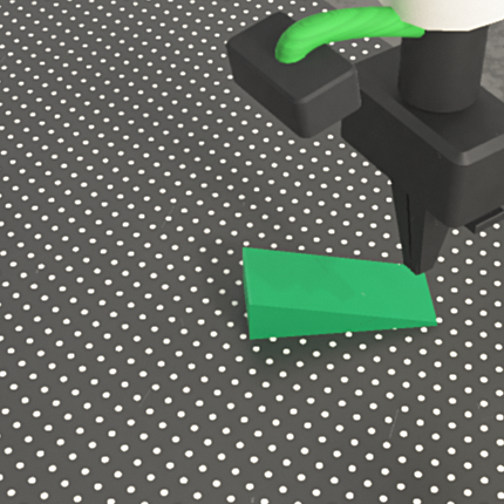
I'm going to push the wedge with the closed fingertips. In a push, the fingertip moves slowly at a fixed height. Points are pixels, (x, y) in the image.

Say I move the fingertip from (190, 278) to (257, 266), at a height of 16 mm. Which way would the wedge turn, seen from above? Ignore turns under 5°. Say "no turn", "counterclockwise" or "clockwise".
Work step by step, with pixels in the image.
In the image, it goes mostly right.
The center of mass is at (313, 293). Projected to the push's height, it's at (313, 288).
The push's line passes above the center of mass.
Pushing right, above the center of mass, turns it clockwise.
Answer: clockwise
